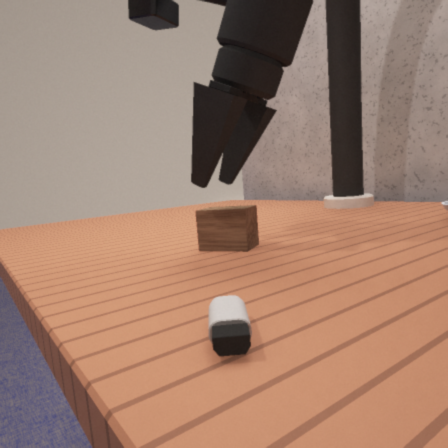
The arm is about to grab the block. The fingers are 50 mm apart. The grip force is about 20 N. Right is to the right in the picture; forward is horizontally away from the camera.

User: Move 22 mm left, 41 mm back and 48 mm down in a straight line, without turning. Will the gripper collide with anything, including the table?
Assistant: Yes
